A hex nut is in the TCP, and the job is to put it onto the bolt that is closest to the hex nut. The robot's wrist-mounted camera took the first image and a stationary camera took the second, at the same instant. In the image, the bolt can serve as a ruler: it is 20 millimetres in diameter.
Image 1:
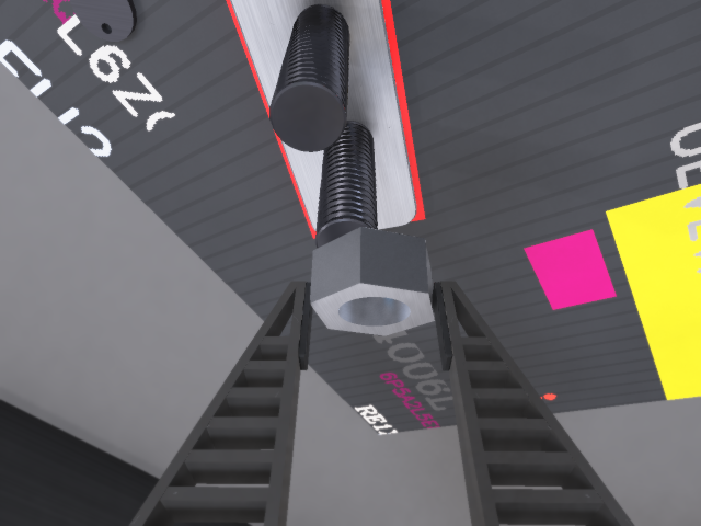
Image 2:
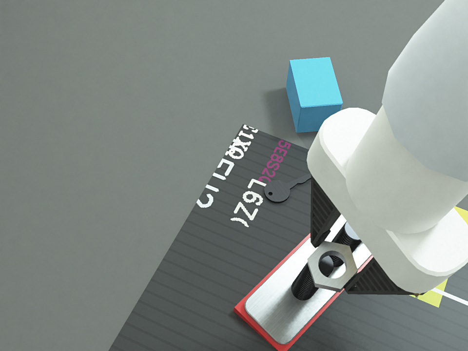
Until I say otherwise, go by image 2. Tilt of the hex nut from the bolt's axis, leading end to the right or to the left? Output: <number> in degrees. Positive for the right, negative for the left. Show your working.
Leading end at (331, 268)
10 mm back along its center line: (332, 266)
If it were straight, that would be at (335, 264)
The difference has a component of 3.4 px to the left
At about 1.33 px/mm, that's 3.4 / 1.33 = 2.6 mm
Its back end leans asin(2.6 / 10) = 15° that way, so its leading end points to the right
=> 15

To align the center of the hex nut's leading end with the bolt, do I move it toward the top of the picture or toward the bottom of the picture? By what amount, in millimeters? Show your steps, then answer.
Leading end at (331, 268), bolt at (321, 263)
Gap along the axis ≈ 7.9 mm
Pushed straight on, it lands at (329, 272)
Its miss has a component of 8.1 px toward the bottom of the picture
Scale that way ≈ 1.26 px/mm
Offset = 8.1 / 1.26 = 6.4 mm
=> Up, 6.4 mm

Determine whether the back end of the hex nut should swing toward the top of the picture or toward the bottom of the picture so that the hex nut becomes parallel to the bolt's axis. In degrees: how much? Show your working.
Leading end at (331, 268)
10 mm back along its center line: (332, 266)
If it were straight, that would be at (335, 264)
The difference has a component of 2.1 px toward the bottom of the picture
At about 1.3 px/mm, that's 2.1 / 1.3 = 1.6 mm
Its back end leans asin(1.6 / 10) = 9° that way, so its leading end points toward the top of the picture
=> Up, 9 degrees
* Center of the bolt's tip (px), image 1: (346, 244)
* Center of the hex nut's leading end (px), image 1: (373, 259)
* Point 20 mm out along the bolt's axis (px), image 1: (345, 291)
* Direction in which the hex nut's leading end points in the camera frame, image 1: [0.02, -0.87, 0.49]
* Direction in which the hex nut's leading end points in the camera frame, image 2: [0.11, 0.31, 0.94]
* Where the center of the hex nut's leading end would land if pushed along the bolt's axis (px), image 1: (373, 242)
